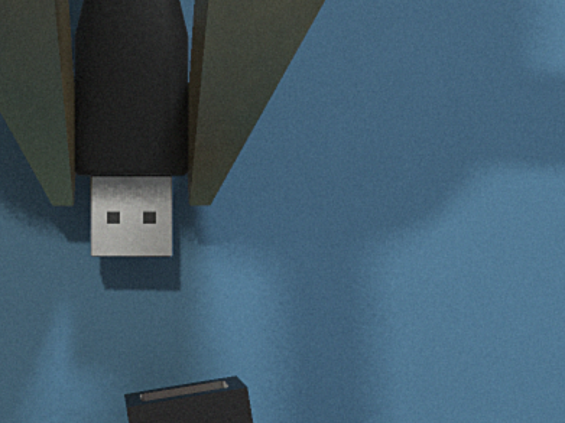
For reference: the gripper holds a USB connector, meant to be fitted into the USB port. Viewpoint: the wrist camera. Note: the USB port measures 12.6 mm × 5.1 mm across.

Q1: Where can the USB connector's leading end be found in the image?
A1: (131, 256)

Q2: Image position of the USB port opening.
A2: (183, 390)

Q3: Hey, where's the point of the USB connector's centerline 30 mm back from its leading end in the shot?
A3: (131, 55)

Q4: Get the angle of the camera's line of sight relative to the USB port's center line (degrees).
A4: 79°

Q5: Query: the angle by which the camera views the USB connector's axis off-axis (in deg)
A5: 88°

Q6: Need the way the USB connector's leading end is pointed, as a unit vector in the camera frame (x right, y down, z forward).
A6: [0.00, 1.00, -0.03]

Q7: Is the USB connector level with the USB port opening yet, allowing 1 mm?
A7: no

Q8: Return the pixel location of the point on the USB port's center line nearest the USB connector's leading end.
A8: (162, 252)

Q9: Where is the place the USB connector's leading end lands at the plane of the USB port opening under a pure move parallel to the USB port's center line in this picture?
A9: (152, 392)

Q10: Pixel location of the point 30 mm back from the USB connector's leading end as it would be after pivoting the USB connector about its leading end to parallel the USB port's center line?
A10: (100, 57)

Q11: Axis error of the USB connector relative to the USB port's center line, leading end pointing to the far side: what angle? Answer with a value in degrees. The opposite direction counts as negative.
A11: 0

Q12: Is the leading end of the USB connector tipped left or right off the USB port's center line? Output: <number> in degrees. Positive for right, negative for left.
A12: -9

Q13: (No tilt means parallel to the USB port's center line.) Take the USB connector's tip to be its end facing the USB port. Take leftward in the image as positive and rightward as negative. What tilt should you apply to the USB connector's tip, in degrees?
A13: -9°

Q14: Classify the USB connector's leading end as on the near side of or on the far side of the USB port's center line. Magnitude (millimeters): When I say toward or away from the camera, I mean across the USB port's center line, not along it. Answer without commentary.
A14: far side, 2 mm

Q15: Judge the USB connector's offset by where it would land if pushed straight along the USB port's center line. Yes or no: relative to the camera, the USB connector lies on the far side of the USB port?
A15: Yes

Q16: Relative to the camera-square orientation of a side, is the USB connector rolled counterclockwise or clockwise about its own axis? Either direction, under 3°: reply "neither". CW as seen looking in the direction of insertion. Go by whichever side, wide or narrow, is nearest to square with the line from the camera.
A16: neither
